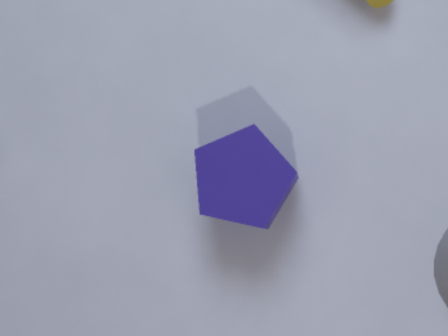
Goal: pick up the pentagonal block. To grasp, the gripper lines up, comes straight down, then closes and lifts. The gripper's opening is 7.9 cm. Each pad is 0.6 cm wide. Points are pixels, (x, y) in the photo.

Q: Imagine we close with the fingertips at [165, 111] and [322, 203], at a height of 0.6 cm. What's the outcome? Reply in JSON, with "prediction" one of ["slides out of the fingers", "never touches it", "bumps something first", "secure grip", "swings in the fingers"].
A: {"prediction": "secure grip"}
